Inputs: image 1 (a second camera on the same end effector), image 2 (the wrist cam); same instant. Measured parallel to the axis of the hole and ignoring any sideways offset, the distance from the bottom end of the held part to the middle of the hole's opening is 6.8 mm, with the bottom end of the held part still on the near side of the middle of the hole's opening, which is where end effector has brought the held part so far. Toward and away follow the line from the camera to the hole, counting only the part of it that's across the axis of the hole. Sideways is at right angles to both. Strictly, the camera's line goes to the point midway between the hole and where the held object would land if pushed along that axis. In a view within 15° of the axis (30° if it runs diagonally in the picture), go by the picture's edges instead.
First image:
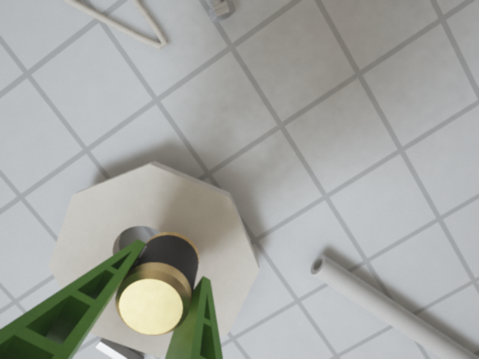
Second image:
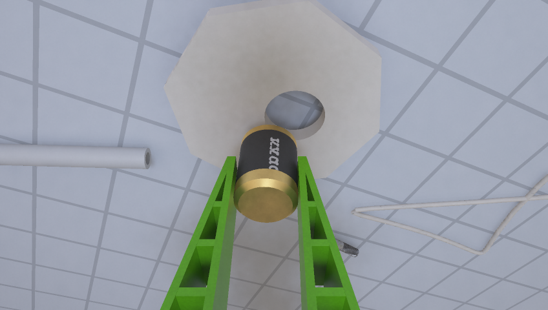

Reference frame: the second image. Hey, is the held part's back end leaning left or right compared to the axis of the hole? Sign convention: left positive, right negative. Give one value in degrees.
1

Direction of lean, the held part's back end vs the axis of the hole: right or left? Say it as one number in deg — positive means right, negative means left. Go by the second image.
-1

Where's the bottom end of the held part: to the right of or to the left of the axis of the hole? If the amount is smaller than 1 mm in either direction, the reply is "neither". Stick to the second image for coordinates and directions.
left

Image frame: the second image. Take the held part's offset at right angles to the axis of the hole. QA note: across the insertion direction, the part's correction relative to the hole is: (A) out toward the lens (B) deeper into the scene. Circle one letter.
A

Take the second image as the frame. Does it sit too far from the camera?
Yes.

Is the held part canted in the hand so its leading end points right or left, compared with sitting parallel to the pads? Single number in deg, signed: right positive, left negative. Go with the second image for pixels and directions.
1
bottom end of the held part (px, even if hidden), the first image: [171, 256]
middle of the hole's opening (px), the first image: [142, 253]
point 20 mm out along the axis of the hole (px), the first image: [127, 277]
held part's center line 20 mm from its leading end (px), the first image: [161, 282]
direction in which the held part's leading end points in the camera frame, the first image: [-0.02, -0.23, 0.97]
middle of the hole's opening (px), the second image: [294, 116]
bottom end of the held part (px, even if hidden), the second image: [269, 143]
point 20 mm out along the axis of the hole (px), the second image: [296, 147]
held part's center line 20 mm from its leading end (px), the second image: [267, 177]
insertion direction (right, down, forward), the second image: [0.00, -0.66, 0.75]
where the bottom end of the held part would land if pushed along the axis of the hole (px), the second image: [269, 133]
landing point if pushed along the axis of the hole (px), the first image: [174, 249]
